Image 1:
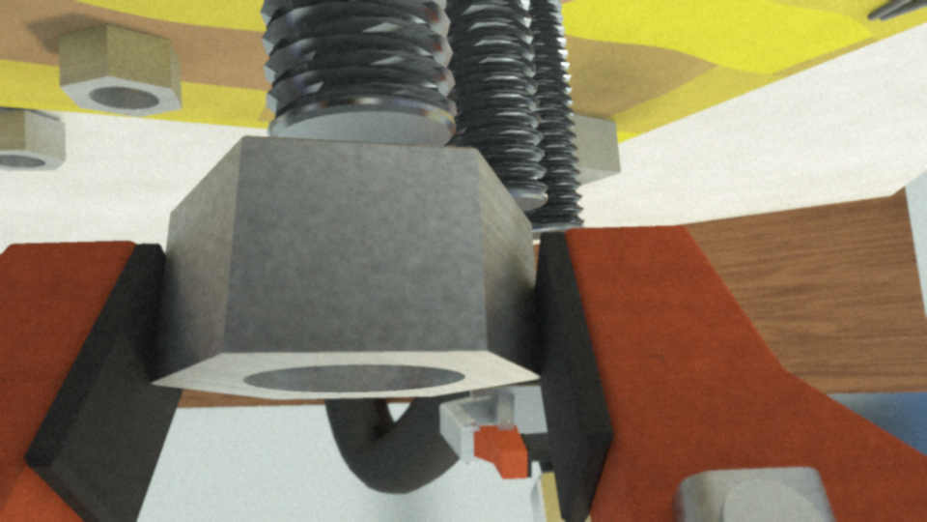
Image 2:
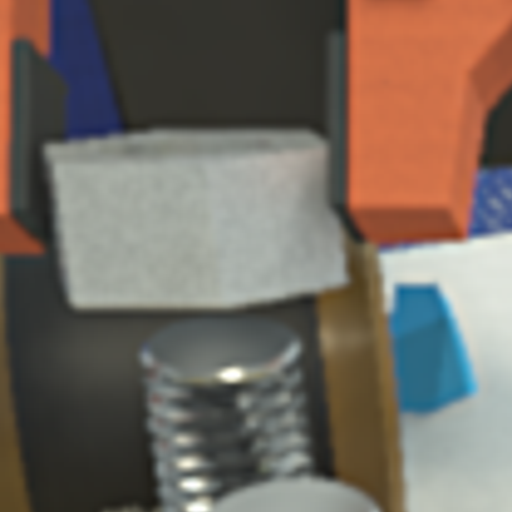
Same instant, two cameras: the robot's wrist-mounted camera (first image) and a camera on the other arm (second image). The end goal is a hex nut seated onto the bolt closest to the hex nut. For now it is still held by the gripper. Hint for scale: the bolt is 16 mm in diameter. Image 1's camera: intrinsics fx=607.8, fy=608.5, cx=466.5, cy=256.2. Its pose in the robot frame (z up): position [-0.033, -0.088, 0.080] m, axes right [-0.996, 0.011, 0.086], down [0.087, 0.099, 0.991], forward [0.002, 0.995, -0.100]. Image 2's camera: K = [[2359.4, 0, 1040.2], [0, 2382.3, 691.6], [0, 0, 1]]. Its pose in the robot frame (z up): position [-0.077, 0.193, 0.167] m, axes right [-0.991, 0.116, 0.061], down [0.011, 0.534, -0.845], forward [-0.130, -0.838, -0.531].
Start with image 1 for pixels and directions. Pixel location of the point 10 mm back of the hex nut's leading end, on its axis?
(358, 334)

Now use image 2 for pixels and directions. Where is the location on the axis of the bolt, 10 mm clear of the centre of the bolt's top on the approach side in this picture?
(208, 250)

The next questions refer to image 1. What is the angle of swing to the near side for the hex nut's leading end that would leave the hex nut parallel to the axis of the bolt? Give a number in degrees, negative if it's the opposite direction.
12

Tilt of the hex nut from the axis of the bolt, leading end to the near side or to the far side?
Far side

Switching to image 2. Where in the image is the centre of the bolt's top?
(220, 343)

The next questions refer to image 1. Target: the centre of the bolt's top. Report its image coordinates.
(365, 141)

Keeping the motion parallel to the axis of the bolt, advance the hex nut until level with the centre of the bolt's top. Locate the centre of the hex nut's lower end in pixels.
(355, 142)

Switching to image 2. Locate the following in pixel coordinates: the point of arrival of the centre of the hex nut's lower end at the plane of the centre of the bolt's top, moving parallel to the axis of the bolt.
(212, 343)

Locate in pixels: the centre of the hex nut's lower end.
(204, 284)

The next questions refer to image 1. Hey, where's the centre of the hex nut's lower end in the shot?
(360, 215)

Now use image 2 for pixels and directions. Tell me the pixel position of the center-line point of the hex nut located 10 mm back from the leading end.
(191, 183)

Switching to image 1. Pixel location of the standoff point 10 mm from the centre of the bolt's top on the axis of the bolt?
(374, 258)

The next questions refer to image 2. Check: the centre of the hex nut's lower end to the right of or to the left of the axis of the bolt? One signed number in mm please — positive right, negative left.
-1

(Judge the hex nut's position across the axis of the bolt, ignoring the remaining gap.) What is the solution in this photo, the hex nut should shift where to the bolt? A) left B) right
B
